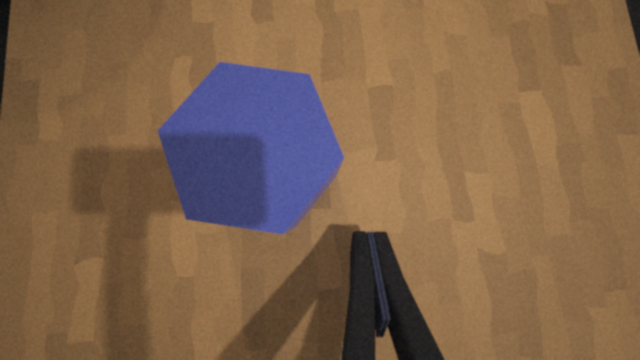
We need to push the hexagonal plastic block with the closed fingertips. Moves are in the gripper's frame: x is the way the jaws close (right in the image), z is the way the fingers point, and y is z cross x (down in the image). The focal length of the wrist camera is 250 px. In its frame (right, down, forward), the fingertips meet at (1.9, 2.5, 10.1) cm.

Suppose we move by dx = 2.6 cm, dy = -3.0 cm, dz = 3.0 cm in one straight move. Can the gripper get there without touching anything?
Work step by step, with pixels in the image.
Path of the gripper's tip: (368, 242) to (427, 140)
Height above the table: 1.4 cm to 1.4 cm
Nothing is in the way.
Answer: Yes
